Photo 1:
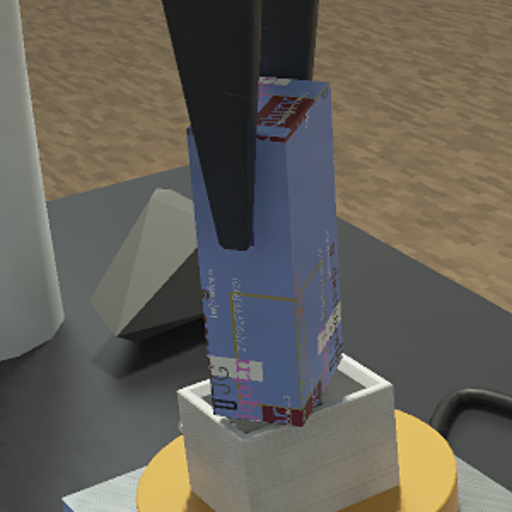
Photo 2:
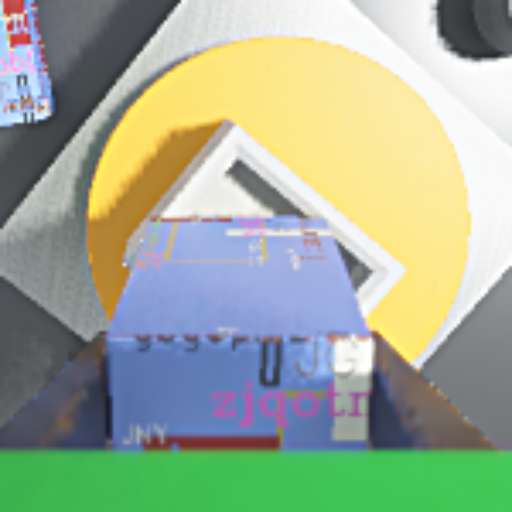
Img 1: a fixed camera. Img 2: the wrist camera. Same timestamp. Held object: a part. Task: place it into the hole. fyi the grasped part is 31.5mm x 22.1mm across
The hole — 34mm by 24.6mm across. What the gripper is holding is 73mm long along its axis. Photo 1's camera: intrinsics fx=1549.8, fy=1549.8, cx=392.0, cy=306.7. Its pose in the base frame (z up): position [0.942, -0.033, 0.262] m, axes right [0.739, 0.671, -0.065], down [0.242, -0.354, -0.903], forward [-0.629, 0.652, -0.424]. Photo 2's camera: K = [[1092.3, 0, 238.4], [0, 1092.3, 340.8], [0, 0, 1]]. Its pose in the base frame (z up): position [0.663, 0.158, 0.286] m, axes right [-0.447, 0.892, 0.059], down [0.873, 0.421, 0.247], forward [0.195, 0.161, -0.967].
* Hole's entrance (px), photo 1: (284, 386)

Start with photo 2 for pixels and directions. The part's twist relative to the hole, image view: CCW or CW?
CCW

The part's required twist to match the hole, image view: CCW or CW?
CW
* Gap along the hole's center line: 2.7 mm
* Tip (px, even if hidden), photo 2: (238, 275)
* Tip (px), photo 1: (279, 387)

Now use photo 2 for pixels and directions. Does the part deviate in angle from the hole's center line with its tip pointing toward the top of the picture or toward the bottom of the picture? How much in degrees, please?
Up, 3 deg
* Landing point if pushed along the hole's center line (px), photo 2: (238, 272)
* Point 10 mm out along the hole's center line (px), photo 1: (280, 350)
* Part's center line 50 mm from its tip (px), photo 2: (238, 362)
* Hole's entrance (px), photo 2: (265, 267)
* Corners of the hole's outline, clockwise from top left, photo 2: (238, 157), (376, 273), (292, 370), (154, 260)
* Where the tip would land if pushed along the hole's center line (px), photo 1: (281, 397)

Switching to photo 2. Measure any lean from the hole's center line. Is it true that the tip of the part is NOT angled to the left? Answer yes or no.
yes
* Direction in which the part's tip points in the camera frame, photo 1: [0.02, 0.87, 0.49]
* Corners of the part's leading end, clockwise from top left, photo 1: (259, 350), (340, 360), (301, 427), (216, 415)
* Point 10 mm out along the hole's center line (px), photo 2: (270, 277)
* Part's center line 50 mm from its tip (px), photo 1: (267, 199)

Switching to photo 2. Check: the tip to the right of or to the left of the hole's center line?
Left

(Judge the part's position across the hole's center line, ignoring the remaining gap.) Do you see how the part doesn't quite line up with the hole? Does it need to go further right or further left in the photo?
It needs to go further right.
